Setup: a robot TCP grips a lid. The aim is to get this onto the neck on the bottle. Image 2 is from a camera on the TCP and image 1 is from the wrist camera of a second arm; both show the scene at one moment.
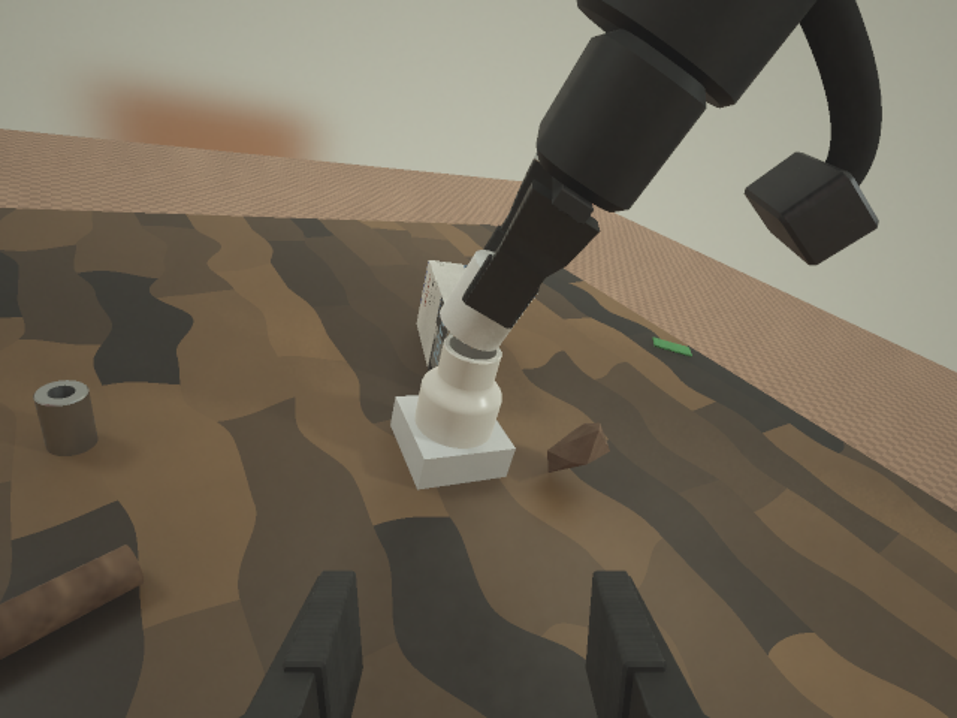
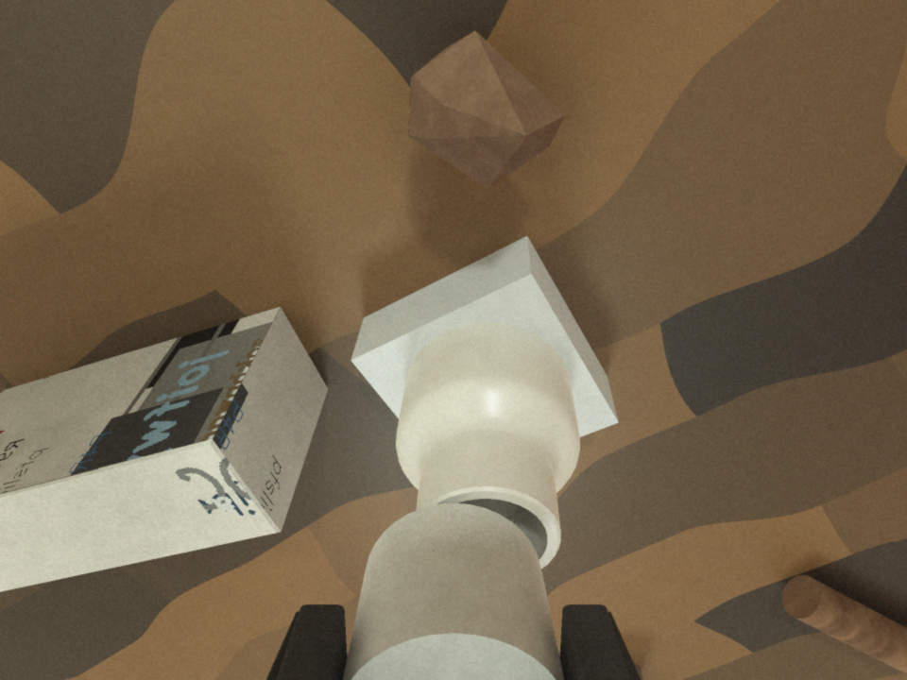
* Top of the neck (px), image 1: (473, 346)
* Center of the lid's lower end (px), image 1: (470, 327)
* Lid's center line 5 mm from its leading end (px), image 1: (475, 319)
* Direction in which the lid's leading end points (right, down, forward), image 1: [-0.50, 0.70, 0.51]
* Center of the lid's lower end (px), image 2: (453, 580)
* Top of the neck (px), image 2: (486, 540)
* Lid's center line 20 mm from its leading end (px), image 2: (453, 666)
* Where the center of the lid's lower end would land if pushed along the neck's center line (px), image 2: (455, 551)
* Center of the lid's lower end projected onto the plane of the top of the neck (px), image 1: (467, 339)
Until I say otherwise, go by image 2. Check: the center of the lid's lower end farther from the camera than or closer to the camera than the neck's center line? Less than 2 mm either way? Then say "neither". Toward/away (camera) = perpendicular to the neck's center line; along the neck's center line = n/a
Farther
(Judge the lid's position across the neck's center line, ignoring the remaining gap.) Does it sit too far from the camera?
Yes.
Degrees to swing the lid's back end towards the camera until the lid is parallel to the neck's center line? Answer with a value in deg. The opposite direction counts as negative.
-18
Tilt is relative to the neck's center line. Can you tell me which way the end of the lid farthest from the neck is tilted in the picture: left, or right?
Right
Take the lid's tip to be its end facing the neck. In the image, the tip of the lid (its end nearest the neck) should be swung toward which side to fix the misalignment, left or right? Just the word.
right
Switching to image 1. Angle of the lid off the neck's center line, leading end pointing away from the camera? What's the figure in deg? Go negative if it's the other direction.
3
